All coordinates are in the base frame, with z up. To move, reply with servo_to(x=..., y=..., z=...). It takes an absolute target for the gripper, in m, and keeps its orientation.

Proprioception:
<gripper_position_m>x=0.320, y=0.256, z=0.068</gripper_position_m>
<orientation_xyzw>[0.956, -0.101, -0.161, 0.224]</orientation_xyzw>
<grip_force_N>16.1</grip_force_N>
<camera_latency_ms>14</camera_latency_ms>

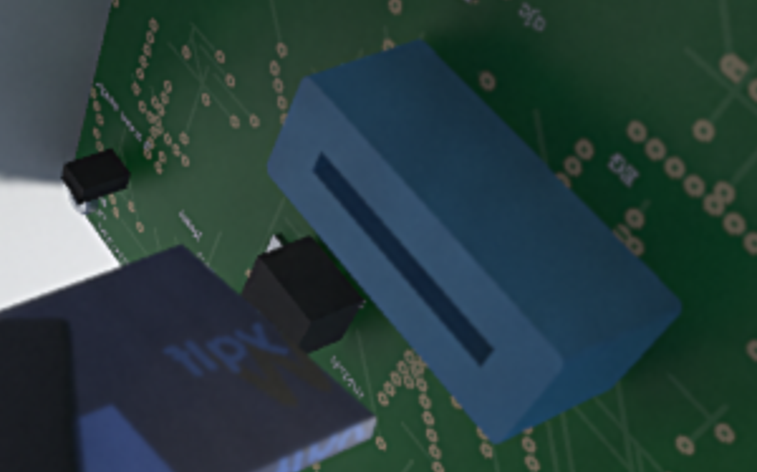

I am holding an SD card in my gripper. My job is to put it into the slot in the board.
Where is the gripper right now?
x=0.320, y=0.256, z=0.068
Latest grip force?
16.1 N
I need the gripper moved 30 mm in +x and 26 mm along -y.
servo_to(x=0.350, y=0.230, z=0.068)
